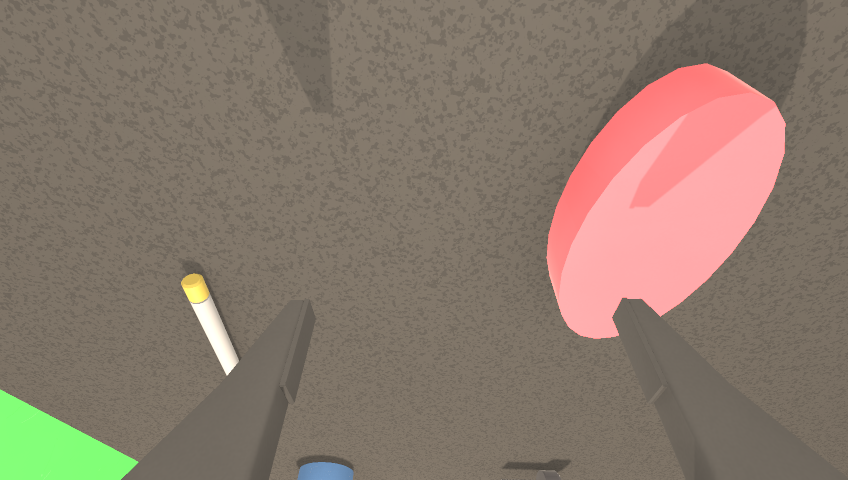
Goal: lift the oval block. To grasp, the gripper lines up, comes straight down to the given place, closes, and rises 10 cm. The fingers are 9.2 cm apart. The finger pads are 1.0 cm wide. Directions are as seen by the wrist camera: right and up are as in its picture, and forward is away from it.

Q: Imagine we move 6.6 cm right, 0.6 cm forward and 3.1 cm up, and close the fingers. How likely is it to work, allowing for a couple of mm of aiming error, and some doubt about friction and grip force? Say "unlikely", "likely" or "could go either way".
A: likely

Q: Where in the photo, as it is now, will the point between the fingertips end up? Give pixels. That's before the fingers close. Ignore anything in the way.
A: (667, 206)

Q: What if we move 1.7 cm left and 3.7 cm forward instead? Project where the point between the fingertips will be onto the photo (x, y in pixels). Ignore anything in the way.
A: (411, 291)

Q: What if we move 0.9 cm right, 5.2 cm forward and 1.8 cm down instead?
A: (472, 328)

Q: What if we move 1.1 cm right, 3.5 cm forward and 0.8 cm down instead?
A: (483, 313)

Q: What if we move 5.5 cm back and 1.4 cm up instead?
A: (497, 279)

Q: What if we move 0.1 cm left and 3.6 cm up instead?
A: (461, 188)

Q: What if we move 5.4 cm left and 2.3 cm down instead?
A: (286, 382)

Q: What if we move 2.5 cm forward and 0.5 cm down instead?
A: (456, 309)
